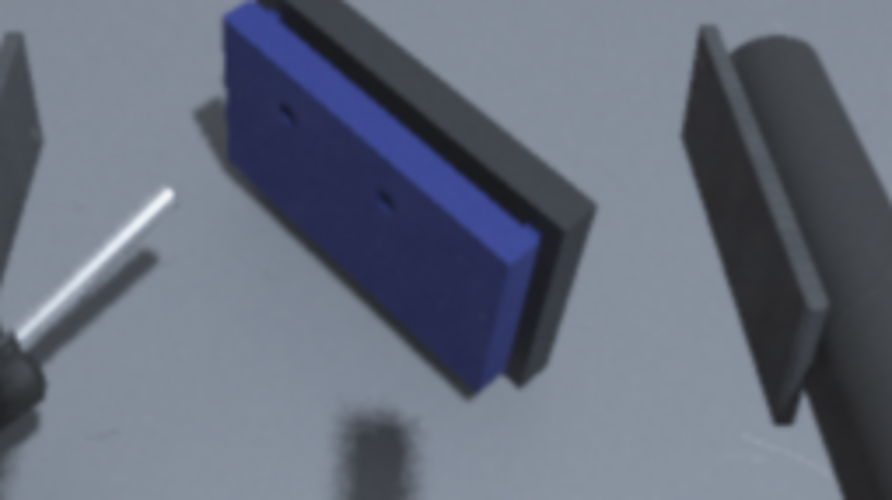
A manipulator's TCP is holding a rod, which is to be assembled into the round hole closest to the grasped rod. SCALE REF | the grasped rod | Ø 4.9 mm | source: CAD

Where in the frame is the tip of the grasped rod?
(172, 191)
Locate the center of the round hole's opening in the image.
(287, 115)
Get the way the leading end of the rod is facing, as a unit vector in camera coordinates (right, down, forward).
[0.70, -0.69, 0.18]
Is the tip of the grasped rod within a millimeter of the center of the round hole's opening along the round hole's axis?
No
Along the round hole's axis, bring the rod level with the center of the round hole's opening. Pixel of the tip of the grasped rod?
(287, 115)
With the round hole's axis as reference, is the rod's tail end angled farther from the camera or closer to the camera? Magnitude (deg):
Farther, 16°
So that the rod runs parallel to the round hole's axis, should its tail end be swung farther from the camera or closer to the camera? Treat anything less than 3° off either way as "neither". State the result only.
Closer
